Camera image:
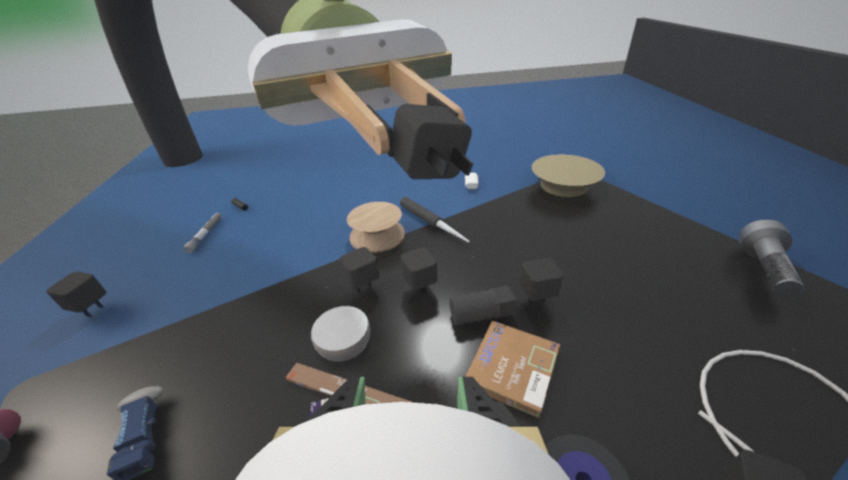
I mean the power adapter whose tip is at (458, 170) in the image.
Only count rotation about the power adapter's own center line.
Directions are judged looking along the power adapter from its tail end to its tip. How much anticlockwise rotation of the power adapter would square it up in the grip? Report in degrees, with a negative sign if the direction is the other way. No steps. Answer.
-15
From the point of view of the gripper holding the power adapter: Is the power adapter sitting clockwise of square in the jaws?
No
